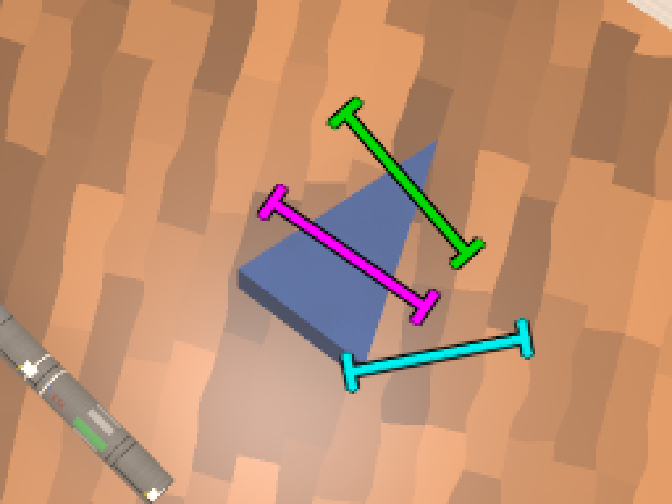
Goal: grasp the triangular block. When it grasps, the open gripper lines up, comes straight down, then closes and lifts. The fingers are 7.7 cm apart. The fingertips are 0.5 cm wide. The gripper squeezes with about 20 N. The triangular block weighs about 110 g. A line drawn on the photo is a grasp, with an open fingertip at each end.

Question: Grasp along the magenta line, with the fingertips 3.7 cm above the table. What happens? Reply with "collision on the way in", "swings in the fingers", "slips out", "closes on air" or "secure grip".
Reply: secure grip
